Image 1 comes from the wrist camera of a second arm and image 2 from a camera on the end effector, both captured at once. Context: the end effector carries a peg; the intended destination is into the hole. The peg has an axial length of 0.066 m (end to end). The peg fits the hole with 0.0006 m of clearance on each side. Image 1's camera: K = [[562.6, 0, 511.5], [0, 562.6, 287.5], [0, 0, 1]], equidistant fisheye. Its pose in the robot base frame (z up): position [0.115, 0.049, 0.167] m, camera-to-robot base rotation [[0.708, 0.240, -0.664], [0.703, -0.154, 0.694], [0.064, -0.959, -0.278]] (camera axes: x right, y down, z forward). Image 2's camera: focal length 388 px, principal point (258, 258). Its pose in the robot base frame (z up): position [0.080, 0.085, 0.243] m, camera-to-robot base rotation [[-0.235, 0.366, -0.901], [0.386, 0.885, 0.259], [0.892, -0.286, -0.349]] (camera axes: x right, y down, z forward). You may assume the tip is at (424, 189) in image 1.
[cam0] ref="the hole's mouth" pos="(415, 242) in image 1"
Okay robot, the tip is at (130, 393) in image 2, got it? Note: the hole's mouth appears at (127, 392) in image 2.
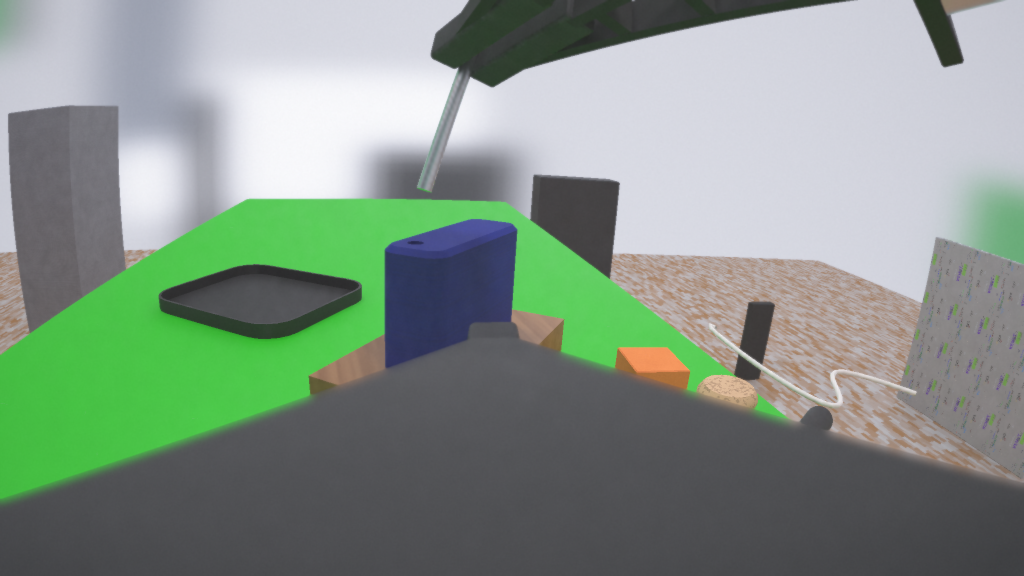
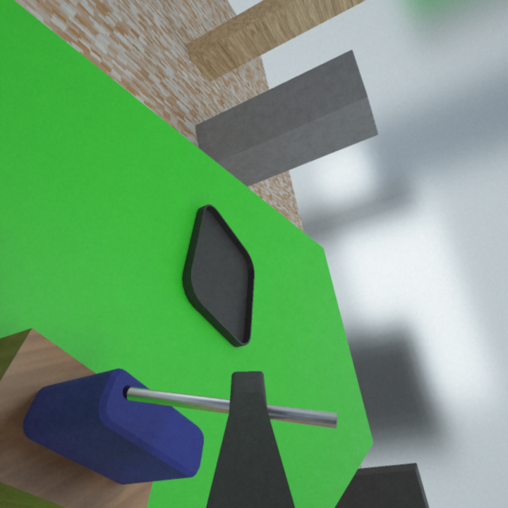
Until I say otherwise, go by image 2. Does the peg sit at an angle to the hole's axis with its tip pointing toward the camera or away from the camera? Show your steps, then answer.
If it were straight, the peg would be seen about 48° from end-on
It's seen about 59° from end-on
Its tail end leans 59 - 48 = 11° away from the camera, so its tip points toward the camera
Answer: toward
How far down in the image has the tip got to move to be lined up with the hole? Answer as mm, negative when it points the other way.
-0.7
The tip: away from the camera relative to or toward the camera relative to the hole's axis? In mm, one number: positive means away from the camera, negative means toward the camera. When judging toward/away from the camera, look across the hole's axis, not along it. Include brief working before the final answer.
Image 2: tip at (130, 393), hole at (127, 392)
Image 1: tip at (424, 189), hole at (415, 242)
Let g be the gap along the axis, d the offset away from image 2's camera, and s the offset downward in image 2
s ≈ 0.7 mm
In image 2 it looks 0.8 mm out along the axis: 0.74 g + 0.67 d = 0.8
In image 1 it looks 14.4 mm out along the axis: 0.98 g + 0.21 d + 0.01 s = 14.4
Solving: g = 18.9 mm, d = -19.7 mm
Answer: -19.7
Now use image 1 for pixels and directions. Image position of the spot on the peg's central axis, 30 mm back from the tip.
(458, 88)
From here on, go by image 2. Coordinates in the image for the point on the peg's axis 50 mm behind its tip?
(281, 413)
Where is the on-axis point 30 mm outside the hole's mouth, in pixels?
(192, 378)
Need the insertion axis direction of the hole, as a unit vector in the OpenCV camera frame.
[-0.89, 0.29, 0.35]
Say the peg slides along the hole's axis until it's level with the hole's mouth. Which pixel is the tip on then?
(87, 402)
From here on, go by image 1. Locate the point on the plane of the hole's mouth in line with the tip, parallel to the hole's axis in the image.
(422, 257)
